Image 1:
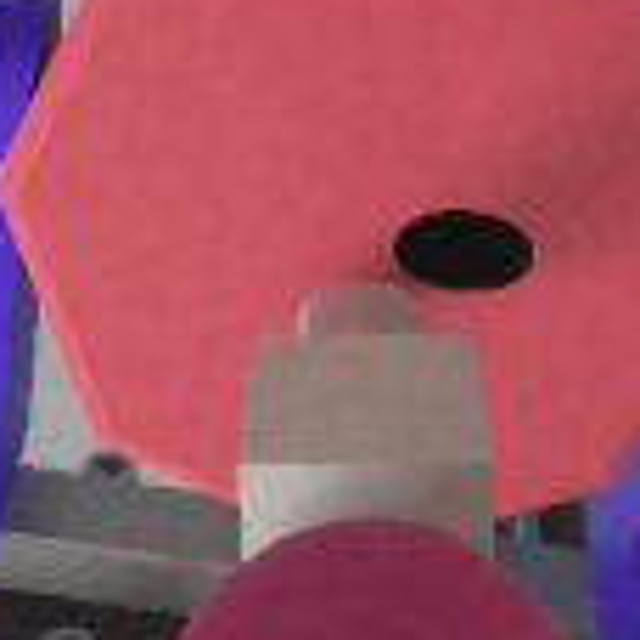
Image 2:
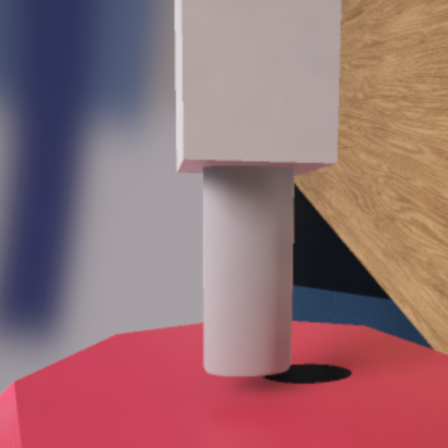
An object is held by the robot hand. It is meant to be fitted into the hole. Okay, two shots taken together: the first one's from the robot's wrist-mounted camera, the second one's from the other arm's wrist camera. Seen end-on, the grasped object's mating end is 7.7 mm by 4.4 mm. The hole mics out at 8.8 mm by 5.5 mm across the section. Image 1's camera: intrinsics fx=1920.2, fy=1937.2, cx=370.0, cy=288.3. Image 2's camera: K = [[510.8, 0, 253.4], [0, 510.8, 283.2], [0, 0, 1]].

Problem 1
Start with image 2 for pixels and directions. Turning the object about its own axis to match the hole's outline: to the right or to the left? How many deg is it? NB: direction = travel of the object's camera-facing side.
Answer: Left, 6.5 deg
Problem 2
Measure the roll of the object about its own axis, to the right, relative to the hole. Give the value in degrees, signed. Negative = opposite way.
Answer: 6.5
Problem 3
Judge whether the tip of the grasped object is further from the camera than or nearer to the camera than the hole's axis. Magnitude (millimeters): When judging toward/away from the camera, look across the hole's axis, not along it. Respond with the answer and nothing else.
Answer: Nearer, 4.5 mm
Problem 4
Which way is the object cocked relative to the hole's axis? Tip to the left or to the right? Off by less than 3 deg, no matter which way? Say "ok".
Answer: ok
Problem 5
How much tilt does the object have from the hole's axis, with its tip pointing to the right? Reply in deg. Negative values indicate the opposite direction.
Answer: -1.0
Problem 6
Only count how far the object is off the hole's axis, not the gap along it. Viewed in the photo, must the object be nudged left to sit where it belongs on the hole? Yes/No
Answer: No
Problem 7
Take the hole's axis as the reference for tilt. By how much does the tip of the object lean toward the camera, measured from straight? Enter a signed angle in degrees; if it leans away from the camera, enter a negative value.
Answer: 2.8°
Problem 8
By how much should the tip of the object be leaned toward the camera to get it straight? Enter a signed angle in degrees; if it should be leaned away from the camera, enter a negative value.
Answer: -2.8°
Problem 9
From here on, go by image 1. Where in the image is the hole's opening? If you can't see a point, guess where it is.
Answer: (464, 251)
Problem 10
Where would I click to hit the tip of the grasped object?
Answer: (362, 312)
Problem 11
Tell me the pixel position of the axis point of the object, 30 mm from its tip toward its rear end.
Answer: (367, 545)
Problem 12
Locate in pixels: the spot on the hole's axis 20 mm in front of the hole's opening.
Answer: (474, 395)
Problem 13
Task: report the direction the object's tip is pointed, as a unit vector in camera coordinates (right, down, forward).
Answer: [-0.01, -0.35, 0.94]
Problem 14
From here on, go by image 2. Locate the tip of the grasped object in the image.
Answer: (248, 369)
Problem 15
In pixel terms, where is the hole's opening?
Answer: (306, 373)
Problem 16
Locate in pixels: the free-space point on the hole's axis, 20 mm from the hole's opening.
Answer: (307, 160)
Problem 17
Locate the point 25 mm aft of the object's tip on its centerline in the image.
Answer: (249, 71)
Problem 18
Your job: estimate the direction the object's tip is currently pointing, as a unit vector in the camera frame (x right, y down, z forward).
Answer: [-0.01, 0.99, 0.13]
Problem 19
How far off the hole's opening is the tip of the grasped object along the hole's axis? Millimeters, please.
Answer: 2.0 mm
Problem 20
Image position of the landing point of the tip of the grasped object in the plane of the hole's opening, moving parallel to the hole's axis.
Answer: (248, 390)
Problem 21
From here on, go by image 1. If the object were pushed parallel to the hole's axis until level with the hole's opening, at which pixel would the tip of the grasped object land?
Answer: (363, 299)
